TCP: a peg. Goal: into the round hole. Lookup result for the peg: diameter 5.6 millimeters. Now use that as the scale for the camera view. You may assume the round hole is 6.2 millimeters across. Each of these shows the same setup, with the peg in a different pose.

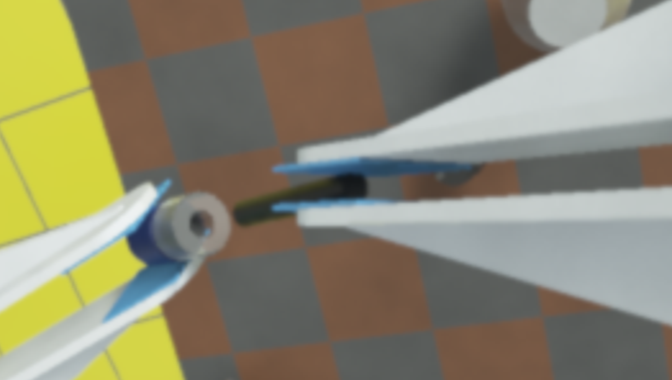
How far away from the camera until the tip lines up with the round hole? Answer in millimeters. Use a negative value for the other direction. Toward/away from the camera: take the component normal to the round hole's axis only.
-0.2
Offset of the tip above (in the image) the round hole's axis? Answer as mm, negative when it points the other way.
+0.1
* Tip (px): [244, 213]
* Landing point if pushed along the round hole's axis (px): [203, 223]
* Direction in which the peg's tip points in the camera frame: [-0.51, 0.09, 0.85]

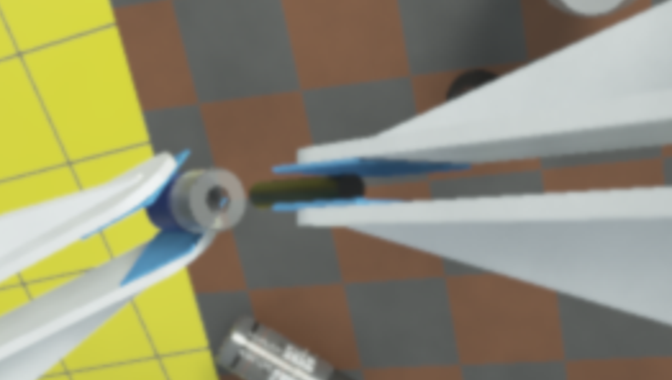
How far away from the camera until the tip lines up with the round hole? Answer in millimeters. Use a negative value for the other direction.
+2.0
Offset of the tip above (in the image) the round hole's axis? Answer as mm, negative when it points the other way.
+0.3
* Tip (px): [261, 195]
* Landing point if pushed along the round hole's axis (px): [210, 199]
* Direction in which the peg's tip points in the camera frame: [-0.41, -0.03, 0.91]

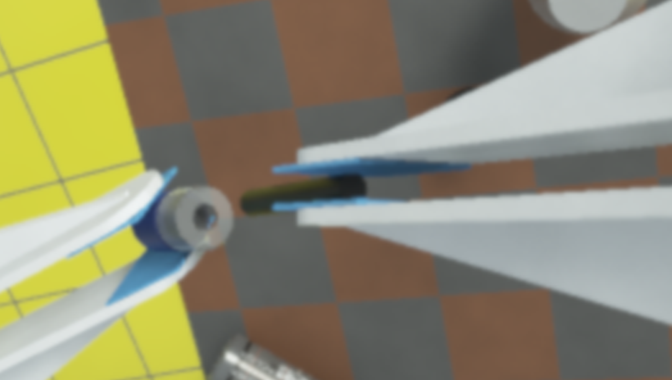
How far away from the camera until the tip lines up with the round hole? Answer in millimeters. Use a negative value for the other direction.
-0.4
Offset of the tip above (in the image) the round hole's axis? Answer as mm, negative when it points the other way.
+2.3
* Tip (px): [251, 203]
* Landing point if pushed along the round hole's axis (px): [206, 207]
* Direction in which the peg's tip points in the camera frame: [-0.47, 0.02, 0.88]

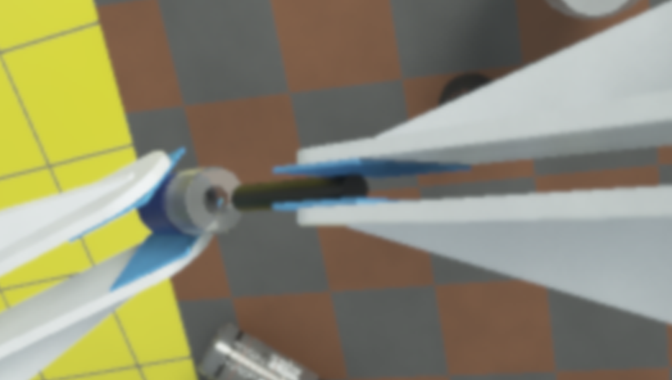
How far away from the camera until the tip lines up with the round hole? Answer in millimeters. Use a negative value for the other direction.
0.0
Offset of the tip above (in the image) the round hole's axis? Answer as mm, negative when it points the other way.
0.0
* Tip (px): [242, 198]
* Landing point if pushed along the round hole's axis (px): [216, 200]
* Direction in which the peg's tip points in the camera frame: [-0.52, -0.01, 0.85]

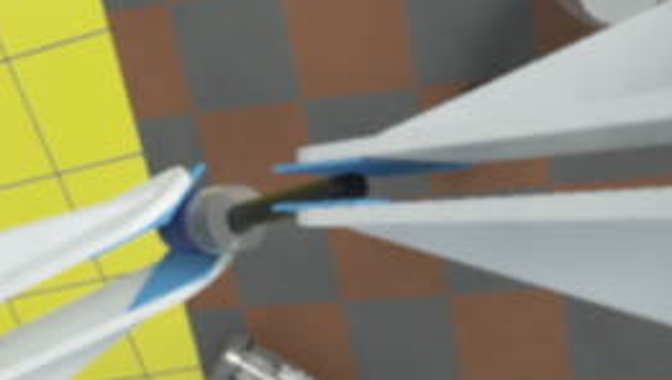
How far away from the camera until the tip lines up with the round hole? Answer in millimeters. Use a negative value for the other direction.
+0.9
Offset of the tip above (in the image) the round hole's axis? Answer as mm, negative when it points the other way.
+0.8
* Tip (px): [243, 215]
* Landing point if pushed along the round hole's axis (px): [235, 215]
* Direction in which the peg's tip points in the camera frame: [-0.52, 0.09, 0.85]

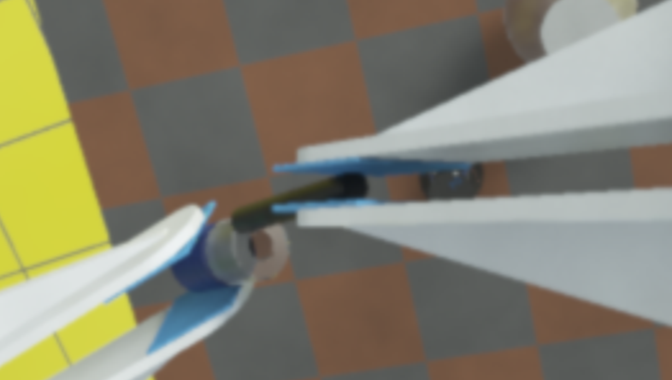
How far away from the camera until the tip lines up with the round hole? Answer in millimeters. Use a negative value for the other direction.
+3.3
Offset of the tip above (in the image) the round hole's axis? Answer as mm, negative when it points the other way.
+5.9
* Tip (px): [242, 220]
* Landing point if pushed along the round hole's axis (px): [241, 220]
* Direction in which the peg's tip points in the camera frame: [-0.52, 0.13, 0.84]

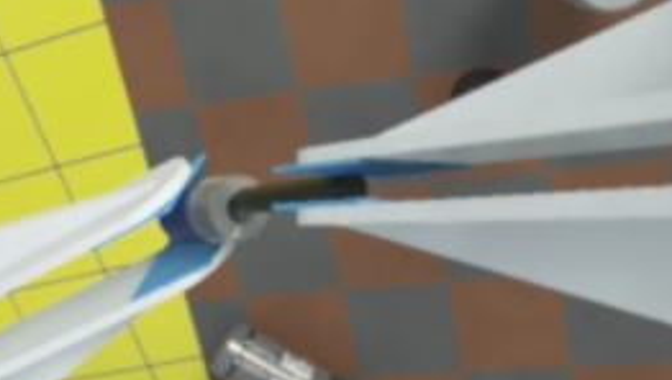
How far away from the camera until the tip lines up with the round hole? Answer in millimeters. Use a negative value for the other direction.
+1.5
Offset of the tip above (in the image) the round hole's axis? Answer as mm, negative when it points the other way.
+1.4
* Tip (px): [245, 200]
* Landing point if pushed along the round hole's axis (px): [233, 201]
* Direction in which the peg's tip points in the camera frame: [-0.51, 0.01, 0.86]

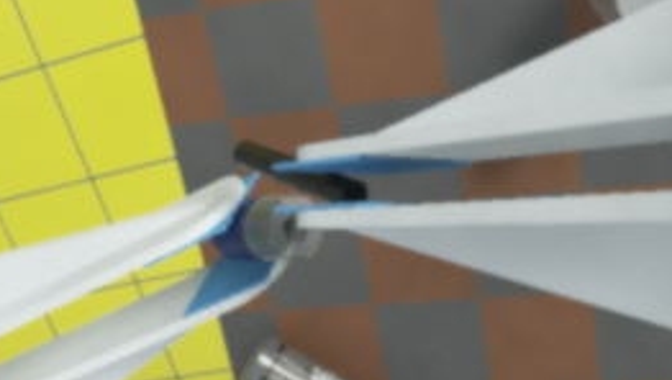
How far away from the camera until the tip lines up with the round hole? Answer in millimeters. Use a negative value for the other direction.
+12.3
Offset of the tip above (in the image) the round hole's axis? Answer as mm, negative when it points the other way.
+16.1
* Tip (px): [245, 153]
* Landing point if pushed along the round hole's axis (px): [238, 154]
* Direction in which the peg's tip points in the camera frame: [-0.51, -0.27, 0.82]
